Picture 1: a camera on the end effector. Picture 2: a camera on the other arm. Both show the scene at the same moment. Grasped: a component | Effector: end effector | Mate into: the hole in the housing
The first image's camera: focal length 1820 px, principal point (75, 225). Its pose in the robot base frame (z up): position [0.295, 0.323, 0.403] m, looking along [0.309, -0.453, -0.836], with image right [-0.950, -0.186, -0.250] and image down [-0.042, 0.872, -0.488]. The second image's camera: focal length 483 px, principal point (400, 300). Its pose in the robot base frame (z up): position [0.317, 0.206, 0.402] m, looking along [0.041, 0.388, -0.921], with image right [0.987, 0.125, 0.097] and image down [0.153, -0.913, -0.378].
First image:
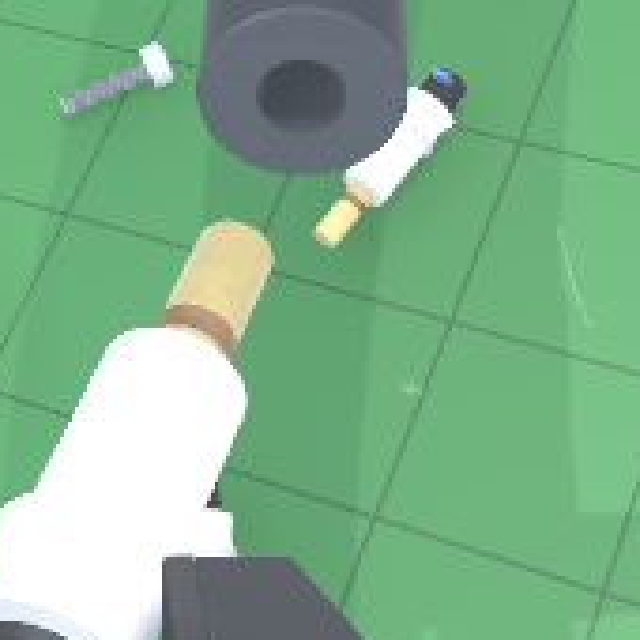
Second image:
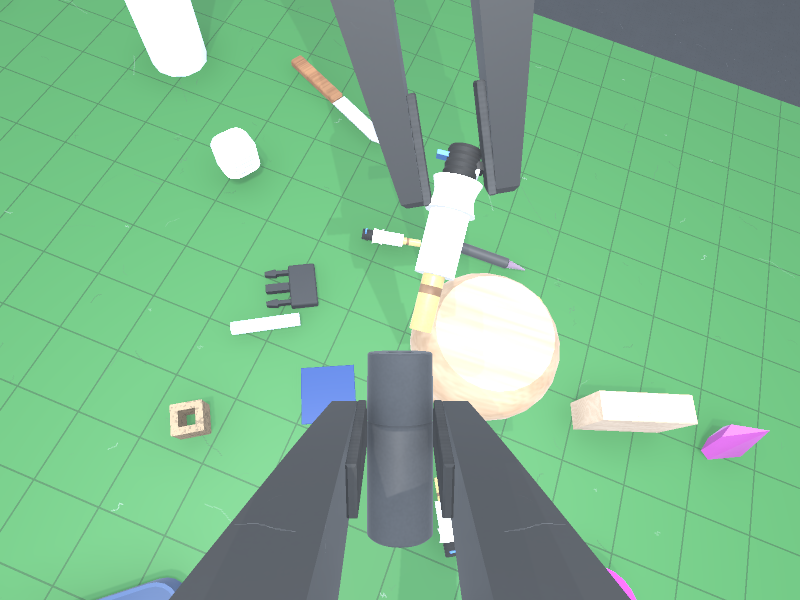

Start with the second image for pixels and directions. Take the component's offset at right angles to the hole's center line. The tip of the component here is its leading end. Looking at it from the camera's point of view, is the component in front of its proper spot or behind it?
behind

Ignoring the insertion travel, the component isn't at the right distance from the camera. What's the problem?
It's too far from the camera.
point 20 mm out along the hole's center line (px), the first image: (296, 259)
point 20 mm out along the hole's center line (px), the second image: (399, 277)
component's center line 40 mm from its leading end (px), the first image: (66, 615)
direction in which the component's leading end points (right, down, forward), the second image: [-0.25, 0.97, -0.02]
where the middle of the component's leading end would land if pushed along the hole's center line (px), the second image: (420, 349)
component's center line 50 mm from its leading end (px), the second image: (461, 165)
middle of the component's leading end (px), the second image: (420, 330)
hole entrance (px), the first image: (301, 97)
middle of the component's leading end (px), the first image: (236, 249)
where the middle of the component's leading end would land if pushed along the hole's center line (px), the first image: (239, 207)
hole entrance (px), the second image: (399, 352)

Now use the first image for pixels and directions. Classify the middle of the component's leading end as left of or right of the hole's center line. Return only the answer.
left

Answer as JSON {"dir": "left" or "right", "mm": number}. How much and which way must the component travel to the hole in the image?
{"dir": "right", "mm": 4.7}

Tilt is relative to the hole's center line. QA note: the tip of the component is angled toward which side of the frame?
Right

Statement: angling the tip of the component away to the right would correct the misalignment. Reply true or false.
false
